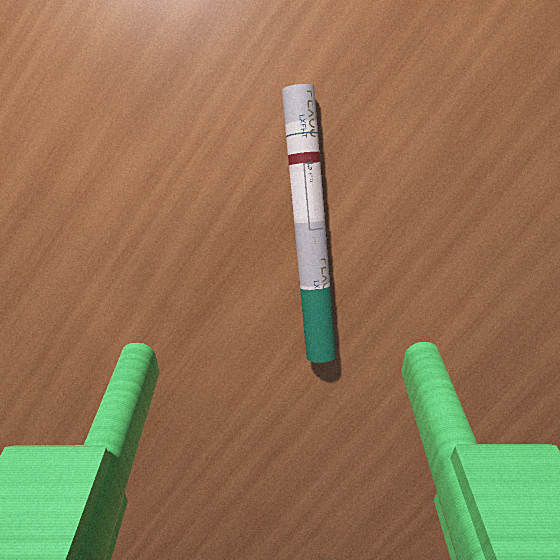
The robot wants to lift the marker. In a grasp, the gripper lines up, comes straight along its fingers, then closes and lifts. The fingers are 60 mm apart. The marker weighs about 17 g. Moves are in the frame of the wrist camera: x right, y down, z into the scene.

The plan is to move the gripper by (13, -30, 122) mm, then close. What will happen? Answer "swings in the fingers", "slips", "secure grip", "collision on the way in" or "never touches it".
secure grip

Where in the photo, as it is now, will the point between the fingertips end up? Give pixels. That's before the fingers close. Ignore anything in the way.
(304, 259)

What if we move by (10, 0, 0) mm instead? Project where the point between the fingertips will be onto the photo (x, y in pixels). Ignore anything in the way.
(319, 358)

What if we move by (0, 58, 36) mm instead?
(281, 515)
